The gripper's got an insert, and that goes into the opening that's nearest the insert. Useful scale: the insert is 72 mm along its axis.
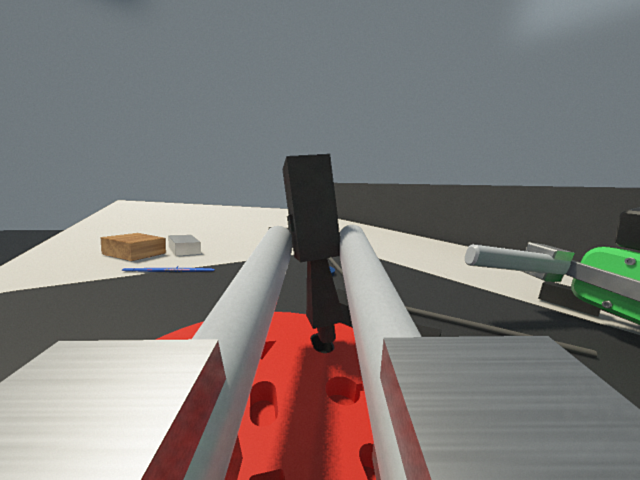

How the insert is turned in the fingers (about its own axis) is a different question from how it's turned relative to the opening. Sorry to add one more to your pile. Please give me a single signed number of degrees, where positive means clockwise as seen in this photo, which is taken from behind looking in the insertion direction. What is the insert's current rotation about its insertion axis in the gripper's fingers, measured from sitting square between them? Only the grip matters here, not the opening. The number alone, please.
-14
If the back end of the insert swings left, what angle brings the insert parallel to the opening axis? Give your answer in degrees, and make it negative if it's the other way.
-13
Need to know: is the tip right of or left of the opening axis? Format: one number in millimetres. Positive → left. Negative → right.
-2
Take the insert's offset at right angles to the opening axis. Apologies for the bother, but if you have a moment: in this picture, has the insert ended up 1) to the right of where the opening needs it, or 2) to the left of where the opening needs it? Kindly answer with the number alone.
1
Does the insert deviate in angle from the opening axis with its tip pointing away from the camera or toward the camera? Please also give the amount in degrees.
Toward, 6 degrees
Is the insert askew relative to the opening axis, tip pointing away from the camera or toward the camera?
Toward
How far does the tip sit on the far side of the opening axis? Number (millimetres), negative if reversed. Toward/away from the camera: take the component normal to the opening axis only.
-4
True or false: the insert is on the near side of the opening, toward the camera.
True
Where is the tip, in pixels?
(326,336)
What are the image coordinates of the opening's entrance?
(322,342)
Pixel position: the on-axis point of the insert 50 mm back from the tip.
(311,217)
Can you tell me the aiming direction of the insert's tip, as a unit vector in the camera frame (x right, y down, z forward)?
[0.13, 0.99, 0.07]
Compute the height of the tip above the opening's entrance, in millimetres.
5 mm
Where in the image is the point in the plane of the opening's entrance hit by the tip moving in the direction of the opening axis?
(325,348)
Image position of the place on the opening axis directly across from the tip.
(323,331)
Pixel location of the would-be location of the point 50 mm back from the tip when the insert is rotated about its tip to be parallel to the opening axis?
(340,217)
